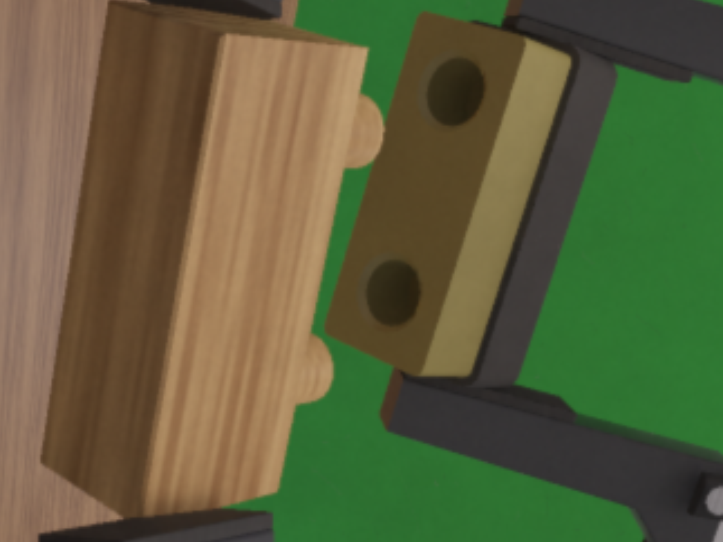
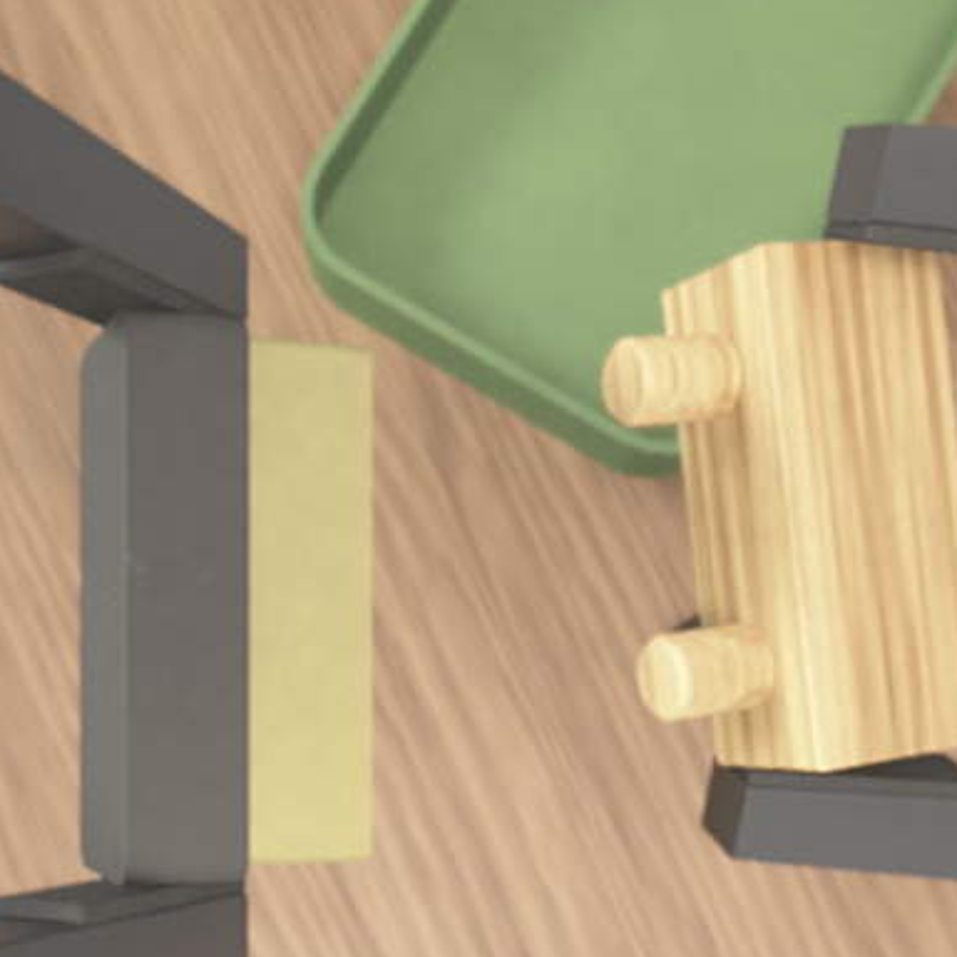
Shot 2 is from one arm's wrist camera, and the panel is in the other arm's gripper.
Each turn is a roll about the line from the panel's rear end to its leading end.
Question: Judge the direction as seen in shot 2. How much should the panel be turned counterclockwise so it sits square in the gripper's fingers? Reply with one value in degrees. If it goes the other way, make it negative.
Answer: -19.9
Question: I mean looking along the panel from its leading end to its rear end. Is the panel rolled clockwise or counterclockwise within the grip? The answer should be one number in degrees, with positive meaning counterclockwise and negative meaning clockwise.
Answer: 19.9
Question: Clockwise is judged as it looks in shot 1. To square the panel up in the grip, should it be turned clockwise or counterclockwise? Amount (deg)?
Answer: 19.9° counterclockwise
